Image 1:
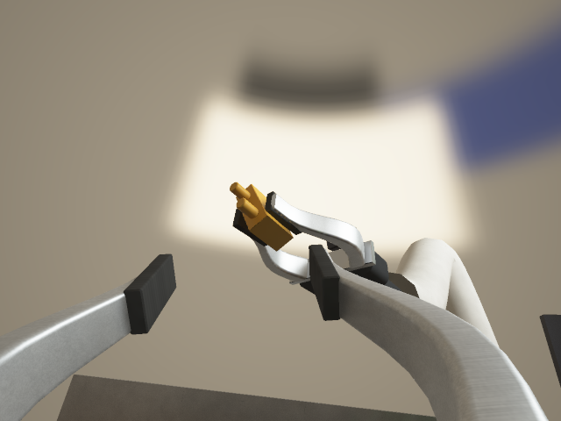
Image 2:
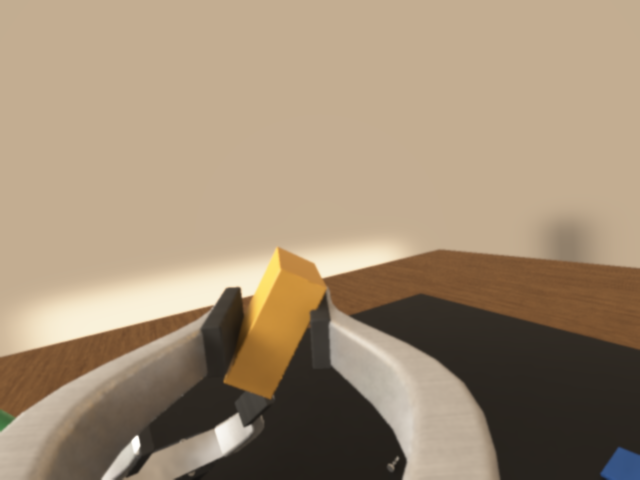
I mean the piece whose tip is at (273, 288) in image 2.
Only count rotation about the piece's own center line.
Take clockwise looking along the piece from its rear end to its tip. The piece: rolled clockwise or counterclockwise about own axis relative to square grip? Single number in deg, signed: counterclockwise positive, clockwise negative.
-29.6
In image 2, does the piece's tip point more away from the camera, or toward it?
away
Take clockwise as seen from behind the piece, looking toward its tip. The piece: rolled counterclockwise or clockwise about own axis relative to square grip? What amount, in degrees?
29.6 degrees clockwise
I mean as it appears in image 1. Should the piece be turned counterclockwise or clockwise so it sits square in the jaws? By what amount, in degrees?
29.6 degrees clockwise
